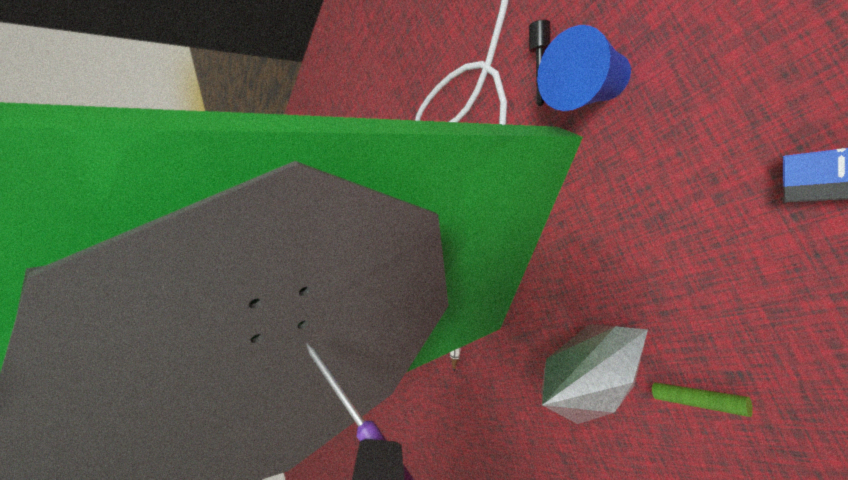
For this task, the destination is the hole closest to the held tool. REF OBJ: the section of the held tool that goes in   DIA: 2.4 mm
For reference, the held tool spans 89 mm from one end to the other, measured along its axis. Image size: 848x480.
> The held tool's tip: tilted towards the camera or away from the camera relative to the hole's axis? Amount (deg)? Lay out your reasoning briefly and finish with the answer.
If it were straight, the held tool would be seen about 52° from end-on
It's seen about 73° from end-on
Its tail end leans 73 - 52 = 21° away from the camera, so its tip points towards the camera
=> towards, 21 deg
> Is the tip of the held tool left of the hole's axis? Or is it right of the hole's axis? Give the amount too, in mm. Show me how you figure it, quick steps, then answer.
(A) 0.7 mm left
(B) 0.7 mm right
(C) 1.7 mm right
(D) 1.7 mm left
Tip at (306, 343), hole at (302, 324)
Gap along the axis ≈ 8.8 mm
Pushed straight in, it lands at (297, 326)
Its miss has a component of 5.3 px left
Scale that way ≈ 3.03 px/mm
Offset = 5.3 / 3.03 = 1.7 mm
=> D
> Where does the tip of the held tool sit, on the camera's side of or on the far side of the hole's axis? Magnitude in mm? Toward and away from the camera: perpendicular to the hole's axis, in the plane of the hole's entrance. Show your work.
Tip at (306, 343), hole at (302, 324)
Gap along the axis ≈ 8.8 mm
Pushed straight in, it lands at (297, 326)
Its miss has a component of 1.2 px towards the camera
Scale that way ≈ 1.83 px/mm
Offset = 1.2 / 1.83 = 0.7 mm
=> camera's side, 0.7 mm
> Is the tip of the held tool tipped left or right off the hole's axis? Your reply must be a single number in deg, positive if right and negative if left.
-5
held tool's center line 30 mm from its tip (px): (358, 418)
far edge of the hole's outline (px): (304, 327)
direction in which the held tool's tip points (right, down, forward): [-0.64, -0.70, 0.30]
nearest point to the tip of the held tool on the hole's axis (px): (312, 341)
